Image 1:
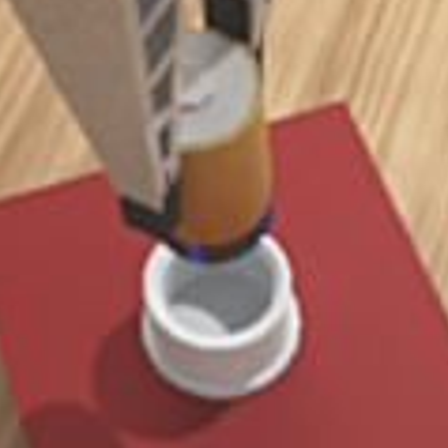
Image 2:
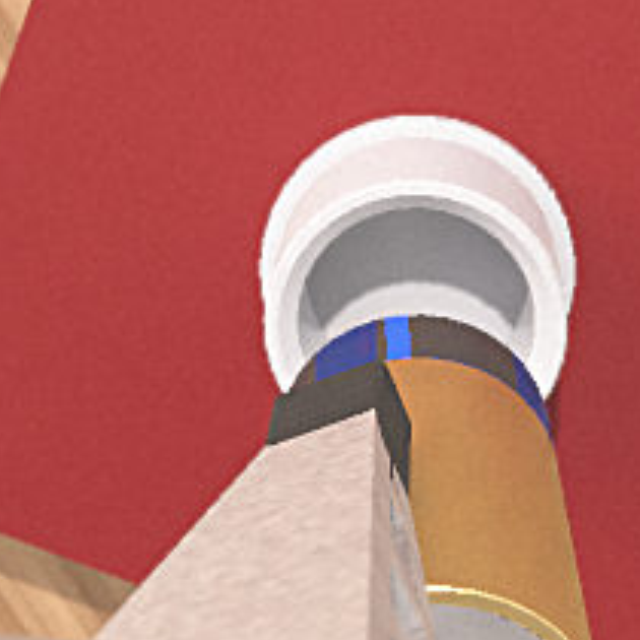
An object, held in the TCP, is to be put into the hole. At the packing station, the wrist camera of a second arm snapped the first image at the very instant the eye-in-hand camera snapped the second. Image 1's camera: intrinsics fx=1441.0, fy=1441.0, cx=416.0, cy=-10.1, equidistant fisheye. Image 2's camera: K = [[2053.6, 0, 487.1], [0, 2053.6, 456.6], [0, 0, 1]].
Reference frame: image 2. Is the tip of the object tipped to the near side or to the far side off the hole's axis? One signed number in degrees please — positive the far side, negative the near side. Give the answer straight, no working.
-5.0
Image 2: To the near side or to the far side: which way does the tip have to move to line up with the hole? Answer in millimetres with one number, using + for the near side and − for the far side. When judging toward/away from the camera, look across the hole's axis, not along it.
-0.1
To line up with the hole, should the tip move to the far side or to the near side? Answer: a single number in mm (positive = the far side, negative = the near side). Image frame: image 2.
0.1
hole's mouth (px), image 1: (217, 282)
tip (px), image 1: (212, 209)
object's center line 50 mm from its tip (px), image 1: (190, 86)
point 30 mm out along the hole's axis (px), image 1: (212, 215)
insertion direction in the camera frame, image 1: [-0.08, 0.64, 0.76]
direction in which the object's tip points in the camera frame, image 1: [-0.04, 0.57, 0.82]
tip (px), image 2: (414, 437)
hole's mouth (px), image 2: (416, 329)
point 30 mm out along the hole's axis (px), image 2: (413, 428)
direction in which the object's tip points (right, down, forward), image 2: [-0.06, -0.46, 0.89]
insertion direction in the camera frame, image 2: [-0.02, -0.38, 0.93]
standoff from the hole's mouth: 32.7 mm
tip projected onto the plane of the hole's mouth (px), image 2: (417, 328)
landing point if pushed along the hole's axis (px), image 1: (217, 282)
